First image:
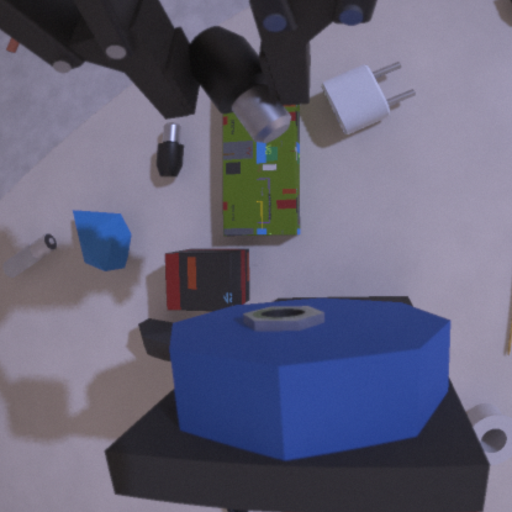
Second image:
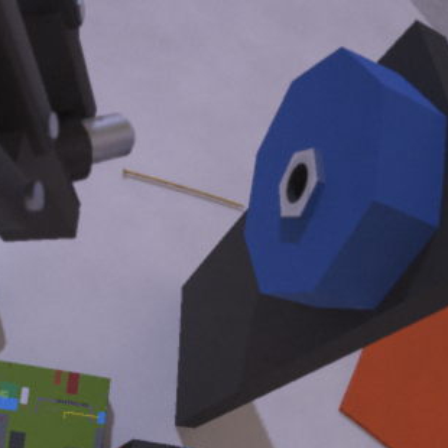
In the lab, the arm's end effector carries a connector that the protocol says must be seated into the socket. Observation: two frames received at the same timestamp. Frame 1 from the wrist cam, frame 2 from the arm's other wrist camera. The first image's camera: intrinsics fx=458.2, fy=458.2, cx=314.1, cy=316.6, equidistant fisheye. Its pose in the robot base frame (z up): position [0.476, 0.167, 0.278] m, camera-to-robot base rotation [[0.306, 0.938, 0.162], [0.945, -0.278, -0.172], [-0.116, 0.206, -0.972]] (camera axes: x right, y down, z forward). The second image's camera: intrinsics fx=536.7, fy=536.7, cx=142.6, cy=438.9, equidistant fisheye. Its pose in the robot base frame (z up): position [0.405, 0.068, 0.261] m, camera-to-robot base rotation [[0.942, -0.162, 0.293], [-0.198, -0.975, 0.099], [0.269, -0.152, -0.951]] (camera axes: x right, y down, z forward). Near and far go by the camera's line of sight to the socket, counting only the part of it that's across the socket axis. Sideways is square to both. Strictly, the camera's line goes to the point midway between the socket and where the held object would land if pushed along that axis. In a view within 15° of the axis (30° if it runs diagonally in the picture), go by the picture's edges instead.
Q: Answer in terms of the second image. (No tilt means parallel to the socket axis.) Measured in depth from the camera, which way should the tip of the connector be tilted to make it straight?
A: Toward the camera

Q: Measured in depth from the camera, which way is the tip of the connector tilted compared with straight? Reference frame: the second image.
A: Away from the camera

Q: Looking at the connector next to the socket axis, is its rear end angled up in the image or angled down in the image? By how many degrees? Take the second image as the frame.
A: 22.6° down

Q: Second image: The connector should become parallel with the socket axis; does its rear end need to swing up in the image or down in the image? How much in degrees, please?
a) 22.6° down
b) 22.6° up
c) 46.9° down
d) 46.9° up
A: b
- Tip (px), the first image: [276, 133]
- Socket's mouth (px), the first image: [283, 313]
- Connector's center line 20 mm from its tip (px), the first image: [234, 76]
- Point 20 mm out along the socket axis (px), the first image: [279, 236]
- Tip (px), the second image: [126, 133]
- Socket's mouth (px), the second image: [297, 183]
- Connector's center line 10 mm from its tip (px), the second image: [89, 141]
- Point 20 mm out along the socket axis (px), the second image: [228, 161]
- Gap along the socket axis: 46.8 mm
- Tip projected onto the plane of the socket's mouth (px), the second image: [298, 180]
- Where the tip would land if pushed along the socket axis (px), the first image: [283, 313]
